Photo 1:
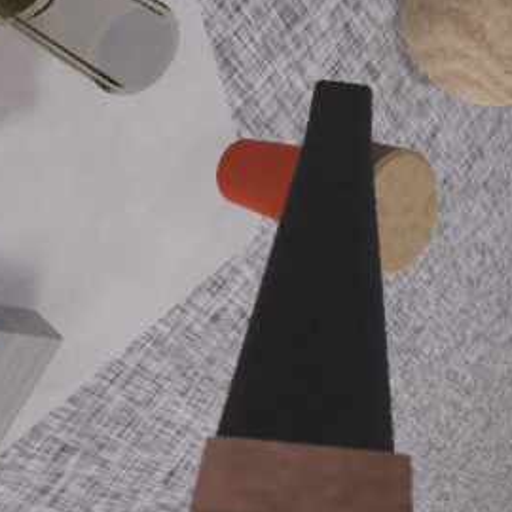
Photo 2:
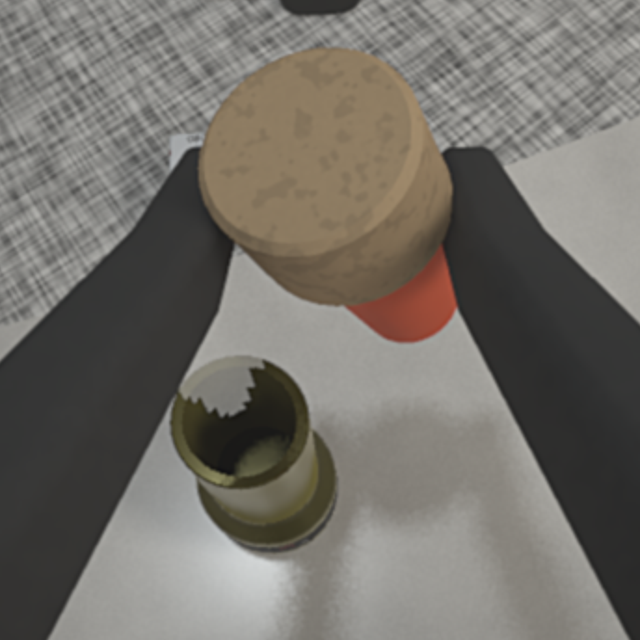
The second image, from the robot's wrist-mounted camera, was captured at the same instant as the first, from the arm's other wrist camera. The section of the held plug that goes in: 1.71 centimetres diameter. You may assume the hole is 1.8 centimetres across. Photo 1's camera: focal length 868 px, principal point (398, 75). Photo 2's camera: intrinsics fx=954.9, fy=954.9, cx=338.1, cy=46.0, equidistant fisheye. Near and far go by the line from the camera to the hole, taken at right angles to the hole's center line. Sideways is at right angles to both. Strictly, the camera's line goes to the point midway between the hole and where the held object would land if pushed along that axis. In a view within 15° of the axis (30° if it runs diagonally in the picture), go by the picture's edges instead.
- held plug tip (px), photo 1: (242, 171)
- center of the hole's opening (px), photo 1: (136, 48)
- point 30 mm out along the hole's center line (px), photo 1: (228, 103)
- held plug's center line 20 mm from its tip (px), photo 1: (305, 187)
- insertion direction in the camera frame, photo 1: [-0.75, -0.37, 0.55]
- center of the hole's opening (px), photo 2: (239, 420)
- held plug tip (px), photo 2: (409, 294)
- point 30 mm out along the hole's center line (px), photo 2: (215, 369)
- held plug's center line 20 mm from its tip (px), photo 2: (372, 241)
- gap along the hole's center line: 19.9 mm
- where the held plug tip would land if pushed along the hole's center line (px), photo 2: (401, 337)
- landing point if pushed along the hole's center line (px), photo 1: (187, 134)
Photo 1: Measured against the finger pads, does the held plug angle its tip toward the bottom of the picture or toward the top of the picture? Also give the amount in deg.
17° down
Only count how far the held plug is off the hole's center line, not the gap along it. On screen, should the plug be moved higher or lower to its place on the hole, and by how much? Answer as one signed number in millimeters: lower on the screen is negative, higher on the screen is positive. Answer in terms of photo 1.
+9.8 mm
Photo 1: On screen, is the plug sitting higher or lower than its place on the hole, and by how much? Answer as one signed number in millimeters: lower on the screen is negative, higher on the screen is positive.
-9.8 mm
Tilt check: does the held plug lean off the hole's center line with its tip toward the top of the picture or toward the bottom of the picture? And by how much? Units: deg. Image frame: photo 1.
12° down
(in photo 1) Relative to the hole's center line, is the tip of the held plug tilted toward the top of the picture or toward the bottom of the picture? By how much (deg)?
12° down
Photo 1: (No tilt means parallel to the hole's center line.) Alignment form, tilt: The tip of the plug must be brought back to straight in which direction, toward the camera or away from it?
The tip must be brought back 11° toward the camera.
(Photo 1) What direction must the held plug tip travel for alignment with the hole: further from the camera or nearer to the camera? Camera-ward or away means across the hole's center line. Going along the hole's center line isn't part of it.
nearer
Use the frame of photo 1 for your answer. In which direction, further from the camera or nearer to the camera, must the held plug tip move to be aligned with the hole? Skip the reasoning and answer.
nearer
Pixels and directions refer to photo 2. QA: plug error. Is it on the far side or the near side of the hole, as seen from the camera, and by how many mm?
Far side, 11.9 mm
